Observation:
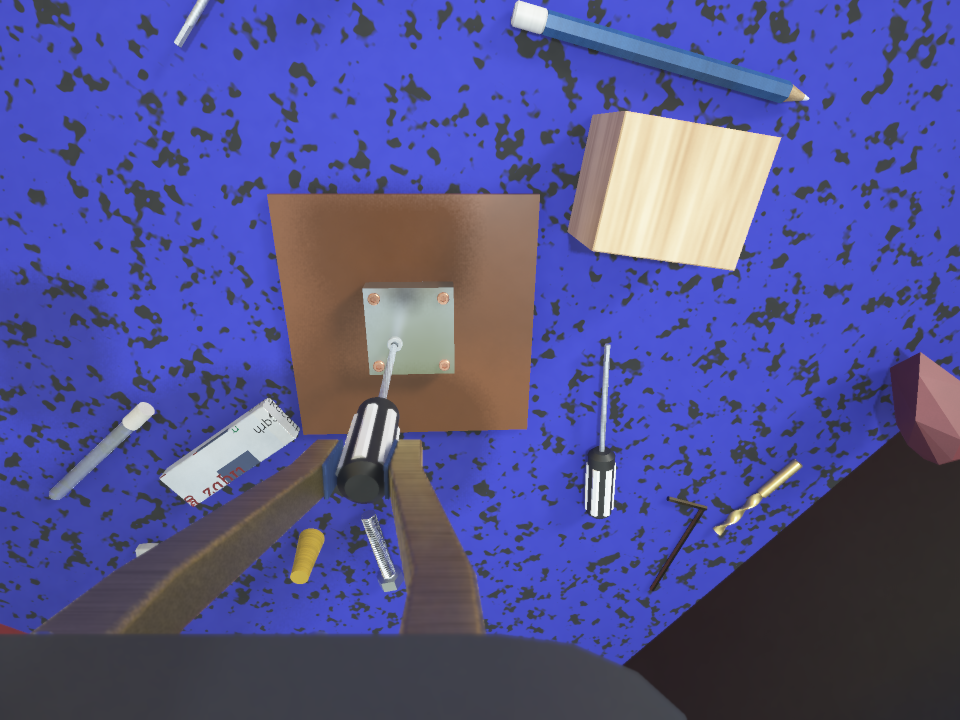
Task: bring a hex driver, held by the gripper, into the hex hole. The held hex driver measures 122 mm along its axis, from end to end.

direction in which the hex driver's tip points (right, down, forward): [-0.06, -0.41, 0.91]
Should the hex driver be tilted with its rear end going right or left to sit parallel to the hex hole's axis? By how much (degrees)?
0 deg
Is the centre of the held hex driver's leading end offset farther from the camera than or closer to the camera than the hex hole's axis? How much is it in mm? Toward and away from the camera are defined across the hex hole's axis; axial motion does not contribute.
0.2 mm closer
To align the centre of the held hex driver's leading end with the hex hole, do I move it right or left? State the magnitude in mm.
0.2 mm right
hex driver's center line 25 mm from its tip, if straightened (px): (389,365)
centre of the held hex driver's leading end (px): (393,346)
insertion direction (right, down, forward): [-0.06, -0.41, 0.91]
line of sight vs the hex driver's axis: 22 deg
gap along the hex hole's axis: 2.3 mm
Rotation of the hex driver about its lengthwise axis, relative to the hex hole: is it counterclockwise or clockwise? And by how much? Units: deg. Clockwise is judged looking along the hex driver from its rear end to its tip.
Hard to tell from this view: probably between 26 deg clockwise and 13 deg counterclockwise. I'd look again from closer, or from another side.
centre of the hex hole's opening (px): (394,345)
